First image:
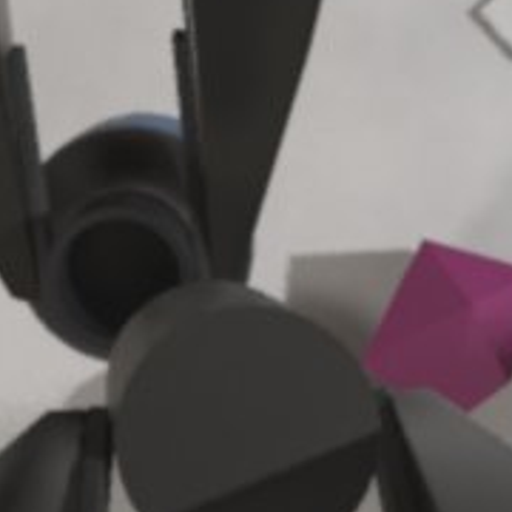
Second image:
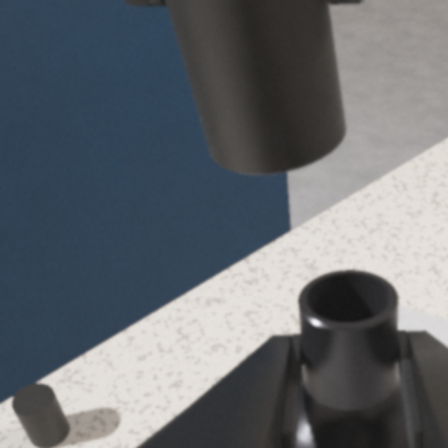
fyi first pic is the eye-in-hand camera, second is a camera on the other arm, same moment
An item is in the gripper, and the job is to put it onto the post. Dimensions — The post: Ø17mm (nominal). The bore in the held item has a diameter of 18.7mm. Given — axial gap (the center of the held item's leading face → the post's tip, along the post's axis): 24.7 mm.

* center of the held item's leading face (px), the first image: (214, 388)
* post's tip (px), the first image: (119, 279)
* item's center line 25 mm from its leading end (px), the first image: (242, 429)
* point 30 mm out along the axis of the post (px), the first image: (98, 328)
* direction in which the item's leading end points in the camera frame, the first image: [-0.13, -0.13, 0.98]
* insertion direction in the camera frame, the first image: [-0.03, -0.21, 0.98]
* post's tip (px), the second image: (348, 296)
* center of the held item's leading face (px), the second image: (278, 138)
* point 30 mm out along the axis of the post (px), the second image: (343, 125)
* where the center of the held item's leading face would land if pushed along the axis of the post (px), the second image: (290, 271)
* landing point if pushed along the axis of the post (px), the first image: (214, 340)

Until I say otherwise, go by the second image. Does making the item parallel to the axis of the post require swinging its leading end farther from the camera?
no

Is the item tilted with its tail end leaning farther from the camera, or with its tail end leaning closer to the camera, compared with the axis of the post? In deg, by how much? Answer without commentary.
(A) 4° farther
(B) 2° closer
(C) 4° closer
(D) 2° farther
C

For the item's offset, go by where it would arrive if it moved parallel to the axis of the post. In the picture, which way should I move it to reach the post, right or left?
right

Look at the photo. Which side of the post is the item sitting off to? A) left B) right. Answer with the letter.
A

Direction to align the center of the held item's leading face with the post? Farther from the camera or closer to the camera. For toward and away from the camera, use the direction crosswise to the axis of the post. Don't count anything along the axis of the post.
closer

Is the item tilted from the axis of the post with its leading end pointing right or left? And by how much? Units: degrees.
right, 6°

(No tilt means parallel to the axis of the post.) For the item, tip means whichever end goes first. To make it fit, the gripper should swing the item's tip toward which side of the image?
Left

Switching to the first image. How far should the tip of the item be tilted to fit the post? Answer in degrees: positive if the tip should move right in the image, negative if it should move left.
+6°

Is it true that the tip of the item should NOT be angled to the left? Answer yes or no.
yes
